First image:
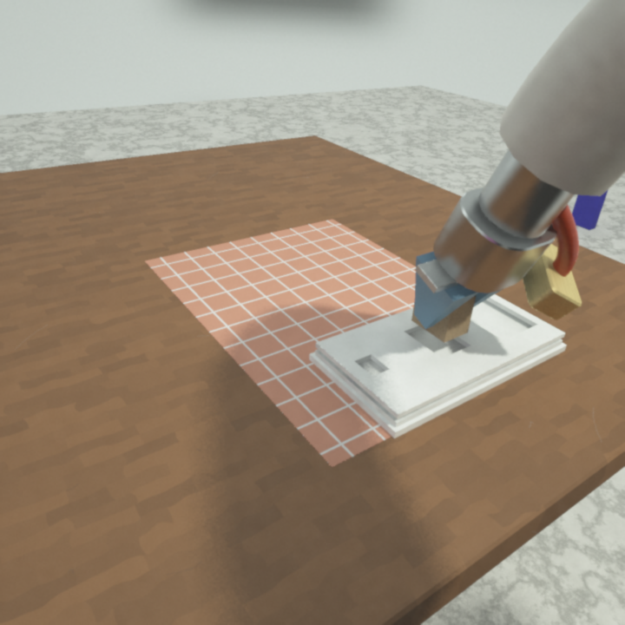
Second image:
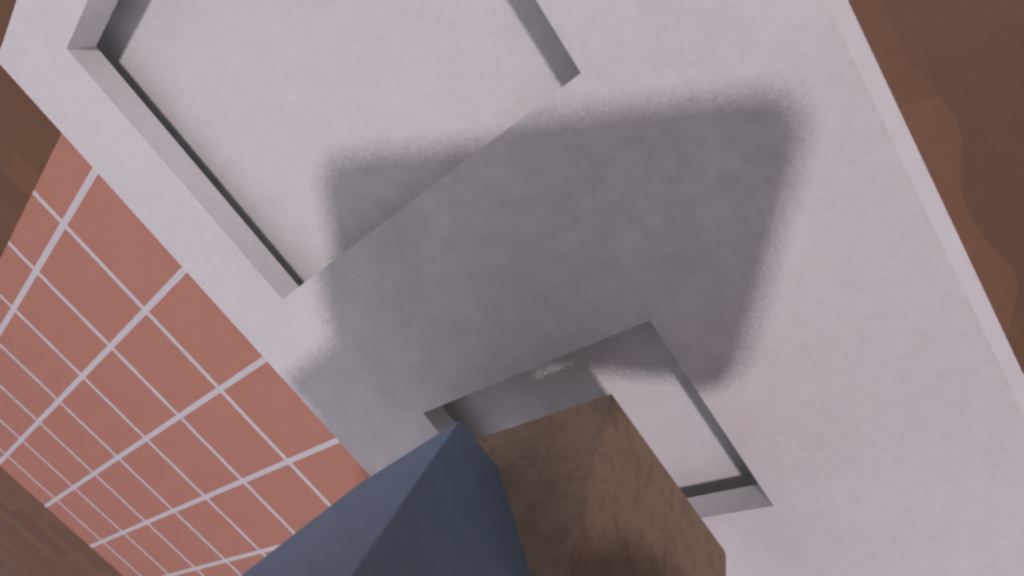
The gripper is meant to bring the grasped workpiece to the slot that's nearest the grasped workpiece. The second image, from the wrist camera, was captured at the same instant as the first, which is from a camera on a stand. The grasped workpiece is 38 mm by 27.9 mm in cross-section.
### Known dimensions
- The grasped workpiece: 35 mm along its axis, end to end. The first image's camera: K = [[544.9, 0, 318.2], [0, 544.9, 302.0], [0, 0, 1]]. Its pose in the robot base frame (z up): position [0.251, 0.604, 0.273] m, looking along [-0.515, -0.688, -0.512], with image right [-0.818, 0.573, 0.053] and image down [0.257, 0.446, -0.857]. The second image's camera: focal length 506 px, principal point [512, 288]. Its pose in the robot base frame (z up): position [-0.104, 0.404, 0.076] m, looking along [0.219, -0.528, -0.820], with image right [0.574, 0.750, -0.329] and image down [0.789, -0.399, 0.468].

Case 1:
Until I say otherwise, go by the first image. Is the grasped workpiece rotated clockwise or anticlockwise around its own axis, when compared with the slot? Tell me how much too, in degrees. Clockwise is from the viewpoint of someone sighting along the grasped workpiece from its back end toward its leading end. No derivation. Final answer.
0.0 deg

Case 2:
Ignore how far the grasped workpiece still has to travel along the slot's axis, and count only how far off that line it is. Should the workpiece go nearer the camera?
Yes
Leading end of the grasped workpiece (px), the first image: [439, 326]
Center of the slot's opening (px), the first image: [437, 338]
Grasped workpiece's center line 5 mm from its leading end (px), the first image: [440, 321]
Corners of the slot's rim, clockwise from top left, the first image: [403, 331], [432, 320], [471, 345], [442, 358]
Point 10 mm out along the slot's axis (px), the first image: [439, 328]
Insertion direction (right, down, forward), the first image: [-0.05, 0.86, 0.51]
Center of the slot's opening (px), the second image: [580, 454]
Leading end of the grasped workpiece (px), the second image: [550, 502]
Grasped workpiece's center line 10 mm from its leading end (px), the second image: [529, 566]
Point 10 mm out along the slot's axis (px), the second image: [565, 506]
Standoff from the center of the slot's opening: 0.010 m
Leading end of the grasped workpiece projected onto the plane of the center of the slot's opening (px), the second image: [567, 449]
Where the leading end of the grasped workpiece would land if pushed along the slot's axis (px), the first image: [437, 336]

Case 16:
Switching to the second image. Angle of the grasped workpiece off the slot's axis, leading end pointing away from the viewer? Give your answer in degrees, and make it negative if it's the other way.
-0.4
